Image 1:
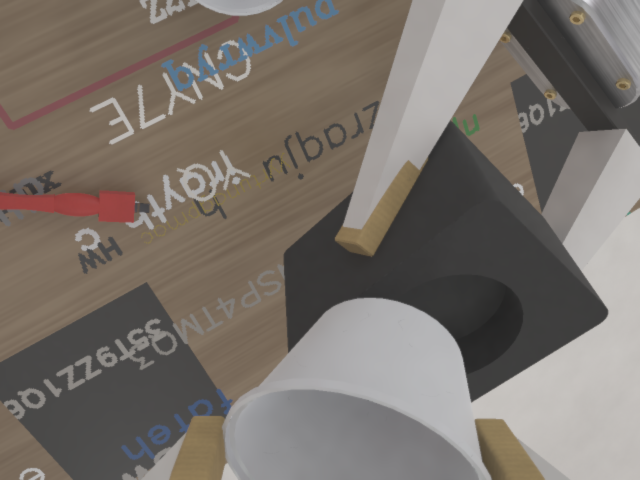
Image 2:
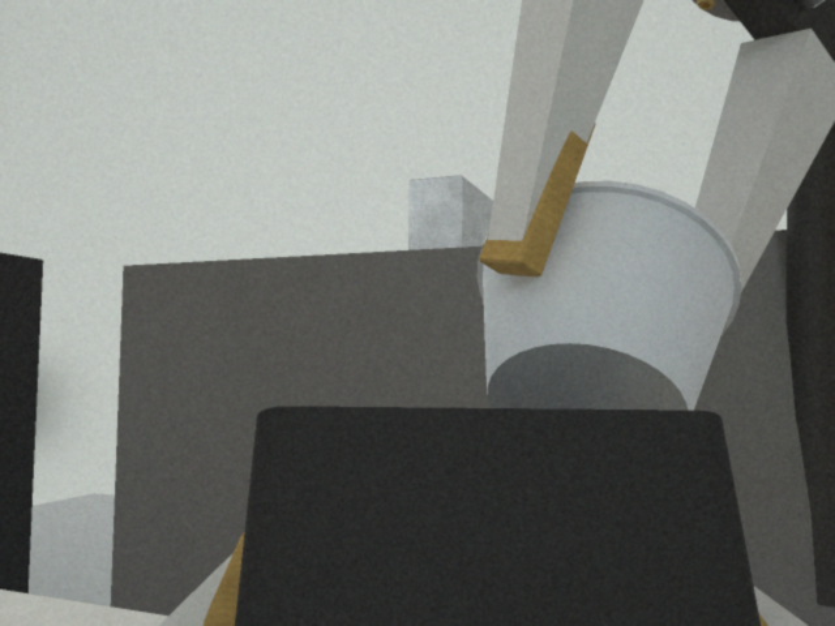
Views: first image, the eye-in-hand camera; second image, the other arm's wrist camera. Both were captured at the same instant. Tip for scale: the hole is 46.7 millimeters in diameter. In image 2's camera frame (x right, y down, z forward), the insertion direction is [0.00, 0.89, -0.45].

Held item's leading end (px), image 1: (385, 356)
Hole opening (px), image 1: (449, 331)
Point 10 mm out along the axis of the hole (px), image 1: (457, 355)
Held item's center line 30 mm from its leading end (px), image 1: (358, 448)
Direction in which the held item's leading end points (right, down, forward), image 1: [0.30, -0.57, 0.77]
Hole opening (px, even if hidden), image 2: (478, 476)
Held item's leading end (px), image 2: (584, 410)
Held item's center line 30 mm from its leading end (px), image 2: (599, 310)
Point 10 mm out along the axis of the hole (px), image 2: (476, 426)
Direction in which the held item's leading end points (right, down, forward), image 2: [-0.27, 0.71, -0.65]
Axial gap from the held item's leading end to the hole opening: 17.0 mm
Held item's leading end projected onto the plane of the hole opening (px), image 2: (592, 490)
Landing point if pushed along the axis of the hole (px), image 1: (375, 312)

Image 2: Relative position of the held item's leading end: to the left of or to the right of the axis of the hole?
Right

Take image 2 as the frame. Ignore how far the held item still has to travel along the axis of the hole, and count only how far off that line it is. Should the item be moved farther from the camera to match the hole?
No

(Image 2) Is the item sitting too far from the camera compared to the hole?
Yes

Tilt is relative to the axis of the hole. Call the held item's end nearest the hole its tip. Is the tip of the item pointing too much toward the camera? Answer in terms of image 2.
Yes

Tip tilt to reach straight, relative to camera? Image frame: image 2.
18° away from the camera.

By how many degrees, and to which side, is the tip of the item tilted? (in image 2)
13° to the left

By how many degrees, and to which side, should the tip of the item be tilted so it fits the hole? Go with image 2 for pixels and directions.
13° to the right
